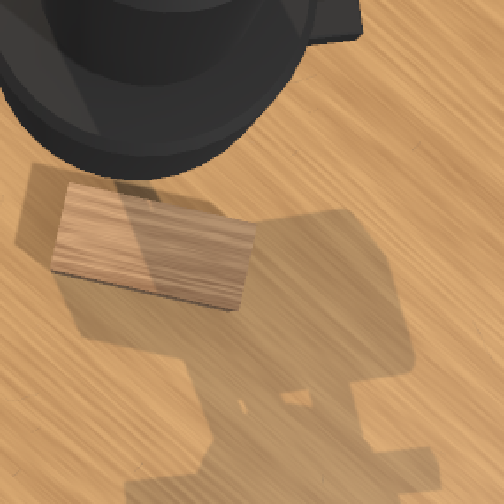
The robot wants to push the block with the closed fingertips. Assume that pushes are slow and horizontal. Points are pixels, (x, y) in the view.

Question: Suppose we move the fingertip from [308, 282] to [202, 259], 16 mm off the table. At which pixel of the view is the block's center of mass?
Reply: [150, 249]

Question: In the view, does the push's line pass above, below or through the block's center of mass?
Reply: Through it

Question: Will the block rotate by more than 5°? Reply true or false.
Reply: false
